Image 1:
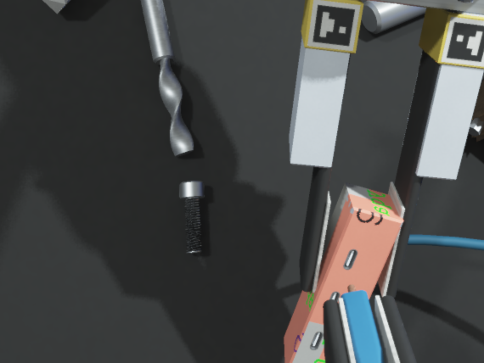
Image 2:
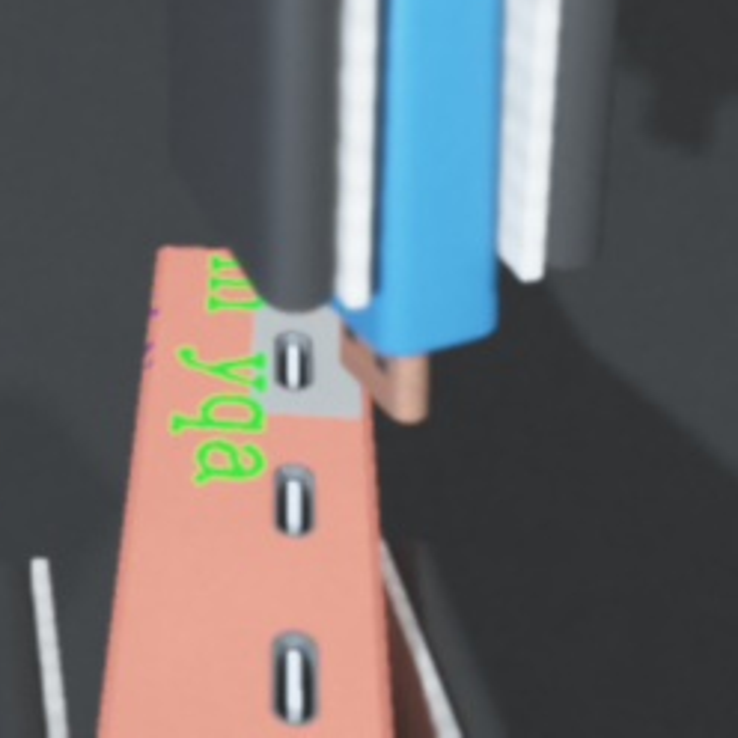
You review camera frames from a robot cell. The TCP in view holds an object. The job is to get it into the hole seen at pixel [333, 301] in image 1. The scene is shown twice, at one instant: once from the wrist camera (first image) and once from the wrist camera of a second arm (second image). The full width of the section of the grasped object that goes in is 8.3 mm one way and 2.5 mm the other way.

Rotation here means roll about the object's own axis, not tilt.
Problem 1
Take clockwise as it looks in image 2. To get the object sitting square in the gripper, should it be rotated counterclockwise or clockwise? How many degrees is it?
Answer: Clockwise, 8°

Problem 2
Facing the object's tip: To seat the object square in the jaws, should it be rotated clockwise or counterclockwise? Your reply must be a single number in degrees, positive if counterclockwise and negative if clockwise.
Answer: +8
